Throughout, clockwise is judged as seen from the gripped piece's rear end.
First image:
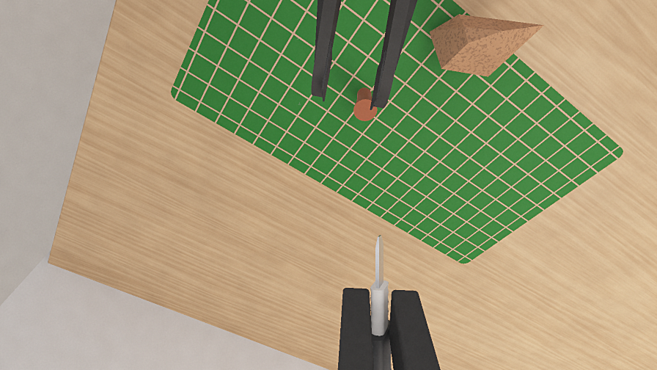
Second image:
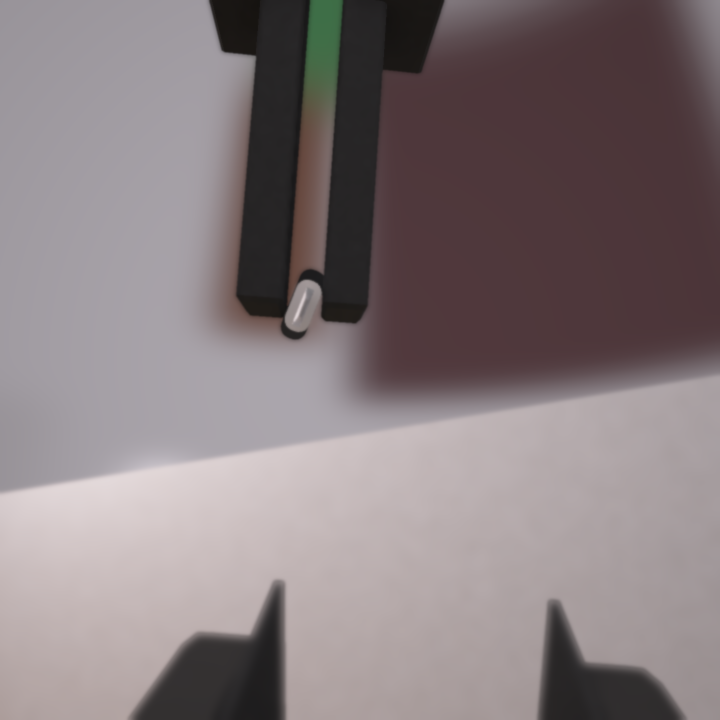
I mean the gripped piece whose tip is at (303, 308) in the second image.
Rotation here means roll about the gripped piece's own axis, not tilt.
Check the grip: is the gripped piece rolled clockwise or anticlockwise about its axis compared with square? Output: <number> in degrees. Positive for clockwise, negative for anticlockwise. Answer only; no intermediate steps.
-18
